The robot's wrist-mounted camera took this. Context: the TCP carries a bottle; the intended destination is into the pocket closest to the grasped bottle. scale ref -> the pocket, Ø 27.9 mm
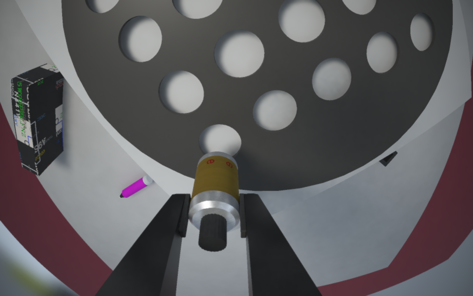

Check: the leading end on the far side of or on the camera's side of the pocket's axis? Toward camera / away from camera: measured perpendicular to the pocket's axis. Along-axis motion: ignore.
Far side

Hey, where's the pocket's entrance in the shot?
(219,143)

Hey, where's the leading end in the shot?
(217,166)

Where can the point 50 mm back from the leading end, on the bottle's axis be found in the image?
(212,238)

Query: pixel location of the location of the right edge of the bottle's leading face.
(233,167)

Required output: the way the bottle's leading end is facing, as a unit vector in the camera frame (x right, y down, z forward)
[-0.02, -0.53, 0.85]

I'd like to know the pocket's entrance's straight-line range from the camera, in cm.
14.2 cm

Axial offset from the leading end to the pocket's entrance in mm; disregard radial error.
20 mm

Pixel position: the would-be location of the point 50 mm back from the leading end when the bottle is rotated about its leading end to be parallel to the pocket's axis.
(210,238)

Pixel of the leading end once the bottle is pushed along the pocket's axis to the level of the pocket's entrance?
(219,148)
